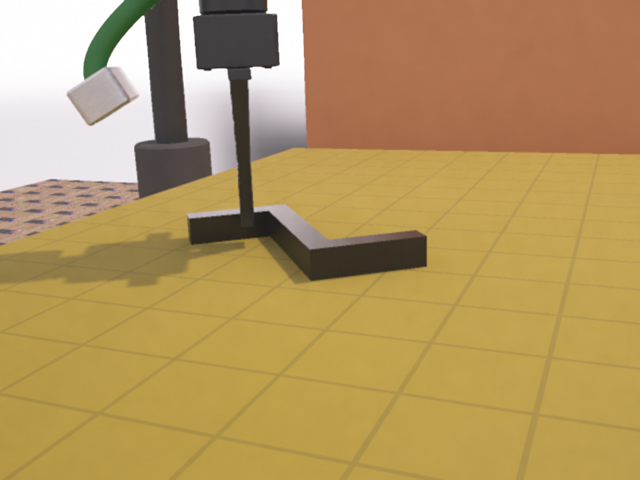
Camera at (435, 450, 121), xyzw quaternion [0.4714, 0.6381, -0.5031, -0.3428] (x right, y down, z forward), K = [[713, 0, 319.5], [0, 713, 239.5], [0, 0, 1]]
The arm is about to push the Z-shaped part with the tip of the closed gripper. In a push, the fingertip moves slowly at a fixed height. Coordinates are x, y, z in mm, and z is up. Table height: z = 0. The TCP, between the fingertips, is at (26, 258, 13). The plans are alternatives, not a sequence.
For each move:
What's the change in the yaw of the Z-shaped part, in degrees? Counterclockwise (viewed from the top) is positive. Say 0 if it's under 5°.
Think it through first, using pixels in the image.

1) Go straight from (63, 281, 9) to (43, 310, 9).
Center of mass: (296, 237)
Path: (259, 246) to (315, 240)
Looking along the push, its line passes 12 mm right of the center of mass.
Pushing on the right turns it counterclockwise.
Answer: 7

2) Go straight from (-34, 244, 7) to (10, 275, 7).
Center of mass: (296, 237)
Path: (265, 212) to (282, 228)
Looking along the push, its line passes 1 mm right of the center of mass.
That leaves almost no lever to turn it.
Answer: 0

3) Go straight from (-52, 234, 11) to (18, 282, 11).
Center of mass: (296, 237)
Path: (261, 201) to (287, 226)
The line of the push goes through the center of mass.
That leaves almost no lever to turn it.
Answer: 0

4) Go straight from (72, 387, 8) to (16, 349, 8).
Center of mass: (296, 237)
Path: (435, 264) to (388, 234)
Looking along the push, its line passes 56 mm right of the center of mass.
Pushing on the right turns it counterclockwise.
Answer: 24
